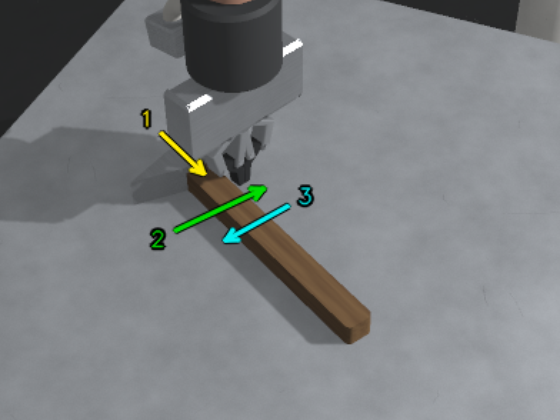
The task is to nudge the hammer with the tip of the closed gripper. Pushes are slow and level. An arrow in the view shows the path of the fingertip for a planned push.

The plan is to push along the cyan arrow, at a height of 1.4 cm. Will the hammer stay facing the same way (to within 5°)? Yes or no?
No
